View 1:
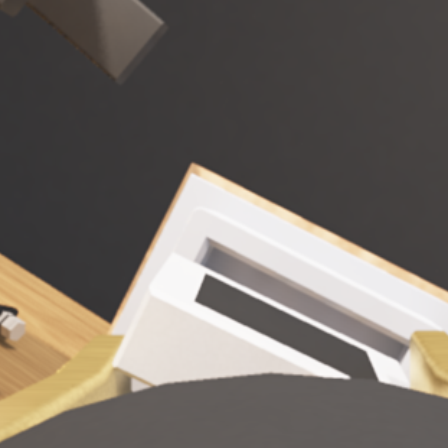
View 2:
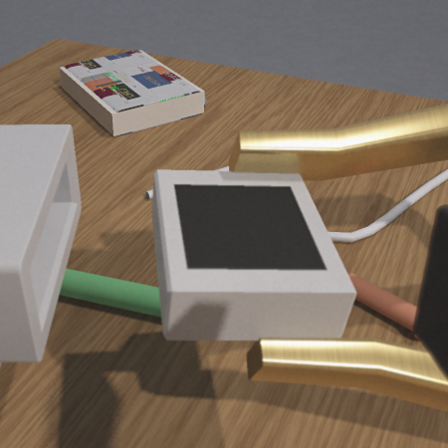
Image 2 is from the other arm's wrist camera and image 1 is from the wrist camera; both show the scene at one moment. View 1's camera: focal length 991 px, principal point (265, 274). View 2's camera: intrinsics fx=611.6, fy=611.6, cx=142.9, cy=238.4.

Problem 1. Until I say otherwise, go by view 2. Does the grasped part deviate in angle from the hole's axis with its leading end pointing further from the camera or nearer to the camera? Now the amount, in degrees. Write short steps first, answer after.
Leading end at (158, 246)
30 mm back along its center line: (271, 247)
If it were straight, that would be at (274, 247)
The difference has a component of 2.2 px further from the camera
At about 0.52 px/mm, that's 2.2 / 0.52 = 4.2 mm
Its rear end leans asin(4.2 / 30) = 8° that way, so its leading end points nearer to the camera
Answer: 8° nearer
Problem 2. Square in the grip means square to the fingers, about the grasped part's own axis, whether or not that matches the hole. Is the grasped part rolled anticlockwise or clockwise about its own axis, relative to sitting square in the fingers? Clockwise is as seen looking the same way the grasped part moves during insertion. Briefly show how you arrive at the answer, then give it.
Across its leading end, its midline runs from (156, 266) to (159, 225)
Square in the fingers, that would run from (156, 256) to (160, 234)
So it's rolled about 27° clockwise
Answer: clockwise
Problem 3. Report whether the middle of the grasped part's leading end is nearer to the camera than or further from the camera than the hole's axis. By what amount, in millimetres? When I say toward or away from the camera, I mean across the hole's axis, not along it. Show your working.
Leading end at (158, 246), hole at (57, 230)
Gap along the axis ≈ 26.9 mm
Pushed straight in, it lands at (56, 245)
Its miss has a component of 1.2 px nearer to the camera
Scale that way ≈ 0.82 px/mm
Offset = 1.2 / 0.82 = 1.5 mm
Answer: 1.5 mm nearer
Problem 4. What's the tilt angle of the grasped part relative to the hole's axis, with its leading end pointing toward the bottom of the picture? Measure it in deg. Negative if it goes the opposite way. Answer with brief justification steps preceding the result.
Leading end at (158, 246)
30 mm back along its center line: (271, 247)
If it were straight, that would be at (274, 247)
The difference has a component of 0.6 px toward the bottom of the picture
At about 3.84 px/mm, that's 0.6 / 3.84 = 0.2 mm
Its rear end leans asin(0.2 / 30) = 0° that way
Answer: 0
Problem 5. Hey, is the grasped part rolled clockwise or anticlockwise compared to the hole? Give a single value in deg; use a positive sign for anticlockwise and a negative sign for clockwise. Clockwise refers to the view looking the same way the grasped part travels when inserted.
0
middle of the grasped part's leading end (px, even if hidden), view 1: (269, 339)
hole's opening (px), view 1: (293, 327)
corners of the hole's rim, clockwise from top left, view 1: (208, 244), (410, 347), (378, 410), (177, 306)
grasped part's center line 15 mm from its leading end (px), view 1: (270, 356)
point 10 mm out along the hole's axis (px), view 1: (292, 330)
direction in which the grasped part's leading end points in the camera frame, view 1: [0.00, -0.15, 0.99]
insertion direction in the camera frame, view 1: [0.06, -0.03, 1.00]
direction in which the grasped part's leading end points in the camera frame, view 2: [-1.00, -0.01, -0.06]
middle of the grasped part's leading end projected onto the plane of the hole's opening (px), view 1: (276, 328)
